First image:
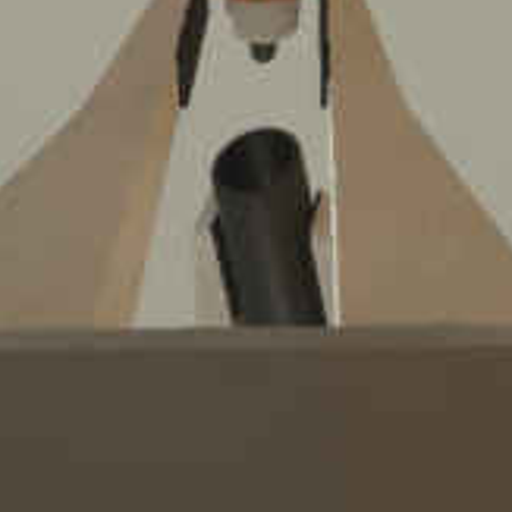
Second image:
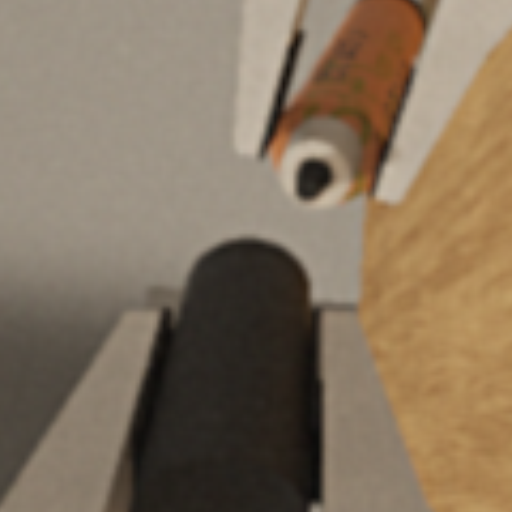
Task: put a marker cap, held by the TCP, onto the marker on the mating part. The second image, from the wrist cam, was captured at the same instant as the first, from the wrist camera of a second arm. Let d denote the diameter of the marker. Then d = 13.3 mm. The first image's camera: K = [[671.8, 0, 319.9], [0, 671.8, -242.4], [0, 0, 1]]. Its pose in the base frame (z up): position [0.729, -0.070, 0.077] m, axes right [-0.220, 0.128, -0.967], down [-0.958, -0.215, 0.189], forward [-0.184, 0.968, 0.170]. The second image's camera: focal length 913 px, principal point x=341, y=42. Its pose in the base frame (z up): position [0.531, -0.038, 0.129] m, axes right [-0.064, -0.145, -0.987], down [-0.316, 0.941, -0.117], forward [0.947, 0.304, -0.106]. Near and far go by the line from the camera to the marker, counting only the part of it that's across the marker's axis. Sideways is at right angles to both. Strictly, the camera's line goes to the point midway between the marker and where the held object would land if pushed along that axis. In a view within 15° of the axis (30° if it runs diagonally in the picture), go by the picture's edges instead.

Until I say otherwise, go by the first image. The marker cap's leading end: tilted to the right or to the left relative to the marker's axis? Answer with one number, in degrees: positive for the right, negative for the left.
-11
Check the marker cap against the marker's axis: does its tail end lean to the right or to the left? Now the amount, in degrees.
11° right
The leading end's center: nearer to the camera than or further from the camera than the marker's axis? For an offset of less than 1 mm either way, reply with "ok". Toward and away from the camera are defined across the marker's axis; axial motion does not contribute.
further
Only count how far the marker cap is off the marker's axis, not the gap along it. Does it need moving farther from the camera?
No.
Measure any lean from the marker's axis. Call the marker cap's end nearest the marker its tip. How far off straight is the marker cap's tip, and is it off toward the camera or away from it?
3°, away from the camera
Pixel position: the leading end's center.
x=255, y=160
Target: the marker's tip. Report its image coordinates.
x=263, y=55
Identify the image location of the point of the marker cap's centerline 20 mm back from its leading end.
x=276, y=251
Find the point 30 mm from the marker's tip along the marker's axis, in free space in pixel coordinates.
x=263, y=201
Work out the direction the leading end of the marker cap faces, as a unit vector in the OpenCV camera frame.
[-0.18, -0.97, -0.18]
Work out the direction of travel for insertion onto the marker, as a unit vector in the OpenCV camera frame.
[0.02, -0.98, -0.22]
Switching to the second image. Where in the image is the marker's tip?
x=306, y=191
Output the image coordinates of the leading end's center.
x=248, y=292
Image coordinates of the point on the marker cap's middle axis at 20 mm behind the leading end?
x=236, y=390
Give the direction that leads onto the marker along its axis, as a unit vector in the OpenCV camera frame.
[0.17, -0.28, 0.94]
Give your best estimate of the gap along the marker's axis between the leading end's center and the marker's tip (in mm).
25
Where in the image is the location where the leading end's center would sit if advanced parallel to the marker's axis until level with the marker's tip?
x=290, y=209
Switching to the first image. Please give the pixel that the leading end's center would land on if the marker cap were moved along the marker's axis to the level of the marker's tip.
x=255, y=40
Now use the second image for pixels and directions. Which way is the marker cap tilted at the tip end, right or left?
Left
